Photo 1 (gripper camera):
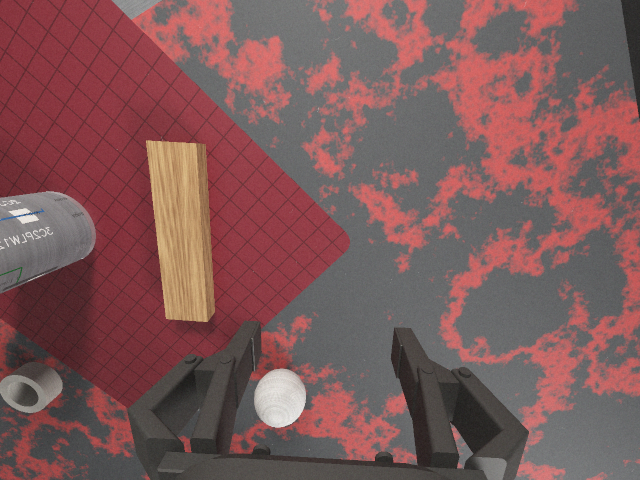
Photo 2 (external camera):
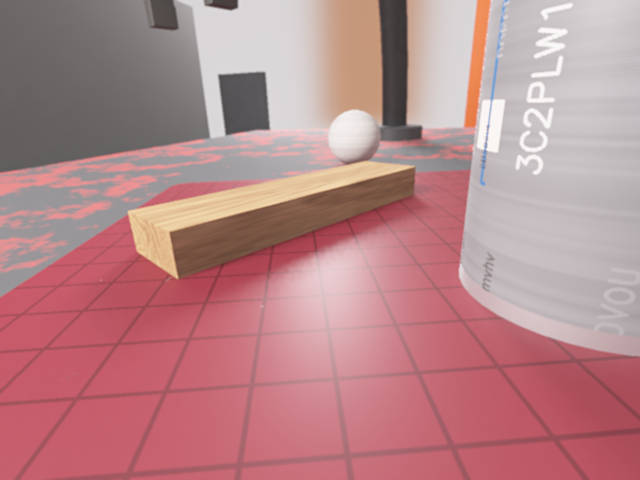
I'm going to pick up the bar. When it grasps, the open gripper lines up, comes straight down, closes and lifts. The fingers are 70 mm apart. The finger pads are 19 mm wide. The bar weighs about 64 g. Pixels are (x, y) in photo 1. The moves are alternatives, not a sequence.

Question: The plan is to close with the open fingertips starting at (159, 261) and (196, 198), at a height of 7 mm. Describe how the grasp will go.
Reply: A finger hits the bar on the way in.

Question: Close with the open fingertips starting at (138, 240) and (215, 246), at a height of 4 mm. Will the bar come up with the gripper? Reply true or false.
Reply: true

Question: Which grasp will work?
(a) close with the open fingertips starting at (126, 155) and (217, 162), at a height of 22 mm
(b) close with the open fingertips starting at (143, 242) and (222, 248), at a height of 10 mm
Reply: (b)

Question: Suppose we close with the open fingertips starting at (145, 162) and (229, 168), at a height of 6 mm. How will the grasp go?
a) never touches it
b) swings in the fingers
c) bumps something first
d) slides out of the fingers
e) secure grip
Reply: e

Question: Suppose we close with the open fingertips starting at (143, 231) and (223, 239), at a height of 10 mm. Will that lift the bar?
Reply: Yes

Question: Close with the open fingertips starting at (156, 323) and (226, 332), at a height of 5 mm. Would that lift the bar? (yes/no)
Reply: no
